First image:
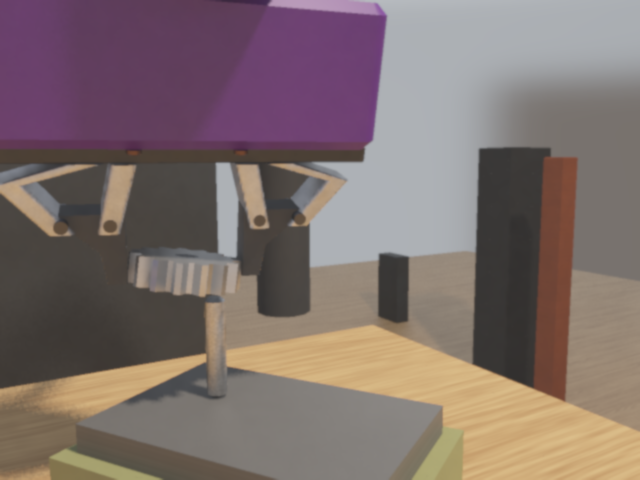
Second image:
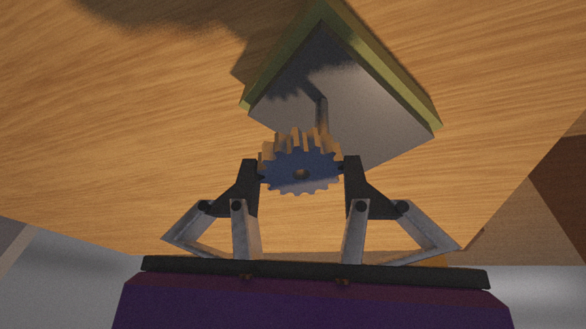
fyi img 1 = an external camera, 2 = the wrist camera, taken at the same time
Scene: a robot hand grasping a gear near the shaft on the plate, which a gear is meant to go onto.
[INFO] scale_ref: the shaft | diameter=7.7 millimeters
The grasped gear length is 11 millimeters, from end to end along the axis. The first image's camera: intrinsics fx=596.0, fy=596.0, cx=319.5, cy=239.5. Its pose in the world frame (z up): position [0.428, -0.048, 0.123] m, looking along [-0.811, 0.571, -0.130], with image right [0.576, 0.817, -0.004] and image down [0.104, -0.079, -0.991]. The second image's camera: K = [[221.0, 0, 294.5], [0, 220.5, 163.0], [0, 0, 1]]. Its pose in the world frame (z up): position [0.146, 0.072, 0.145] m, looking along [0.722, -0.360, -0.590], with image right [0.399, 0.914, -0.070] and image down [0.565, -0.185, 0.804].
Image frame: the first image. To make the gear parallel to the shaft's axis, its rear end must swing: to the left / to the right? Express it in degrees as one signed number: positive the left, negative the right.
8

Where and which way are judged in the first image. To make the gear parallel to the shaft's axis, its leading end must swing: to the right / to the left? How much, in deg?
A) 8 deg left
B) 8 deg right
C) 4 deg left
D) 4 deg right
B
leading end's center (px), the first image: [183, 284]
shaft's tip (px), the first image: [214, 296]
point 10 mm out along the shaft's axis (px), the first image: [213, 270]
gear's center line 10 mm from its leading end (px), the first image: [186, 257]
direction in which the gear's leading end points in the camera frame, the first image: [-0.12, 0.99, 0.09]
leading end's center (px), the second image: [299, 157]
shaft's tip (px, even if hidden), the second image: [322, 150]
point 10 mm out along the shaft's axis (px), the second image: [322, 166]
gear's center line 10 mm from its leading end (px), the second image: [301, 173]
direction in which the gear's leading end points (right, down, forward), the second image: [-0.06, -0.80, 0.60]
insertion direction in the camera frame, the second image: [0.07, -0.80, 0.59]
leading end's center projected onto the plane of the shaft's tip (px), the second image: [300, 149]
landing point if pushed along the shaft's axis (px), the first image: [184, 297]

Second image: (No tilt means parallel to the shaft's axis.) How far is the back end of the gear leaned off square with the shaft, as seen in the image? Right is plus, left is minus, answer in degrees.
8°

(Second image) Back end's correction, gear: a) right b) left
b
